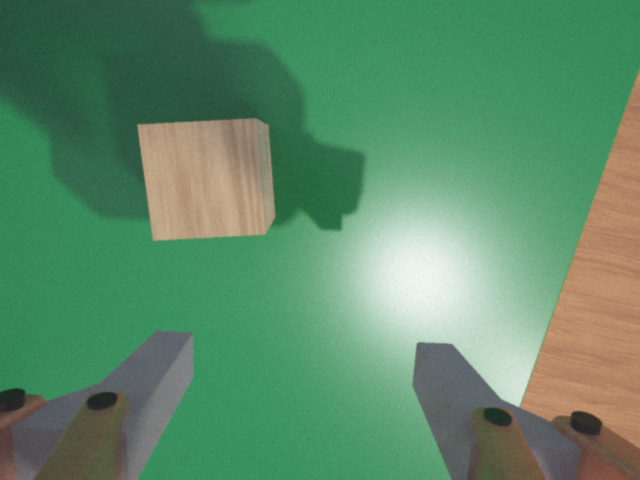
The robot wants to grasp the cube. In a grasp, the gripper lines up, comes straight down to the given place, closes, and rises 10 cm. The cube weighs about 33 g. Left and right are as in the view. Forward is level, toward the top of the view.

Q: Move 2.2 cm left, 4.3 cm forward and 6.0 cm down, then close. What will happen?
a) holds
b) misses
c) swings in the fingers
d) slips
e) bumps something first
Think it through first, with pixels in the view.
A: Open fingertips: (169, 168) and (321, 176)
Their height above the table: 2.2 cm
Way in: a finger hits the cube at (153, 189).
Answer: e
